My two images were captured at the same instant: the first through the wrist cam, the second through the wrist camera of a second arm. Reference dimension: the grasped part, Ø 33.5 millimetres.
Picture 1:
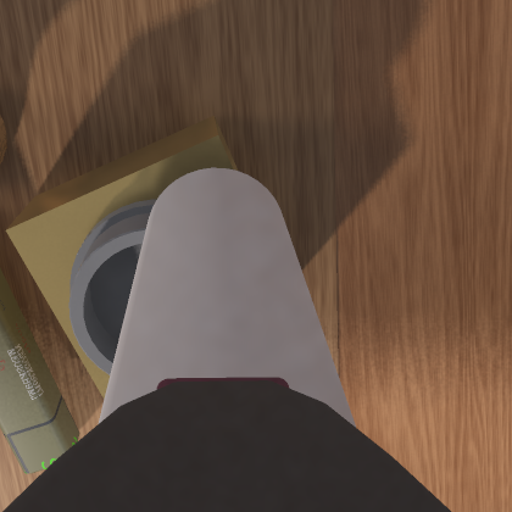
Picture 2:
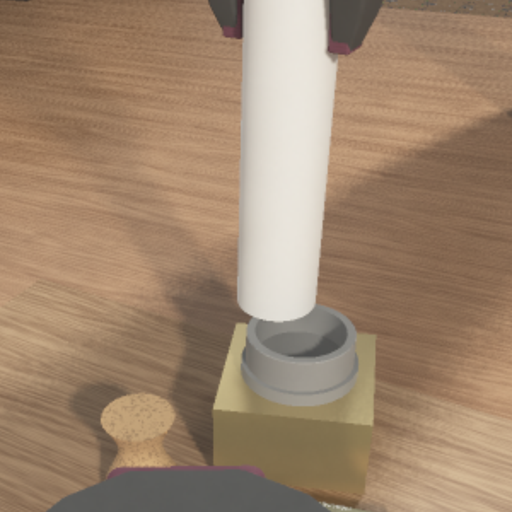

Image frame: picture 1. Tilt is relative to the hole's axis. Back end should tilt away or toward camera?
toward

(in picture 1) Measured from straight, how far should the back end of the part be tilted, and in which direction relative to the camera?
1.7°, toward the camera

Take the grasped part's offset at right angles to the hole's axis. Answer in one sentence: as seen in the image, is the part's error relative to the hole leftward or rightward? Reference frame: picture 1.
Its error is rightward.

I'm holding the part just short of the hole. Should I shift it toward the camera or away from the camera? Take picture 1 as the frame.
I should shift it away from the camera.

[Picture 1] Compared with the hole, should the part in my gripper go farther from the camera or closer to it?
It should go farther from the camera.

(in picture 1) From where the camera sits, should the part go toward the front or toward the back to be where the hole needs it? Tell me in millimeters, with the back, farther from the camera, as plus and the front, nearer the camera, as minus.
+20.8 mm
